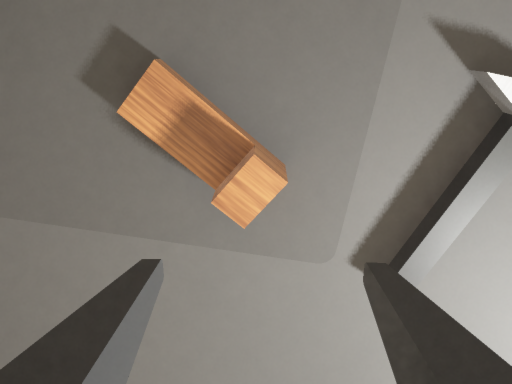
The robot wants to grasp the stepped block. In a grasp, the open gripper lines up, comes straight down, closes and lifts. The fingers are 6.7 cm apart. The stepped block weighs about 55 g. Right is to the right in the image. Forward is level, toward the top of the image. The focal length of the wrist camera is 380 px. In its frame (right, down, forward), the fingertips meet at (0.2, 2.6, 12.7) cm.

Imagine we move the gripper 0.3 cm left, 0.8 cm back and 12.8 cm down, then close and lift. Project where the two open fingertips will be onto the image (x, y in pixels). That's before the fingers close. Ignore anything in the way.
(208, 172) and (310, 173)

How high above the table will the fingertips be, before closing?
1.9 cm

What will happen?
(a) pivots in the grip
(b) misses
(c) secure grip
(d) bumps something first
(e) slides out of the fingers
c
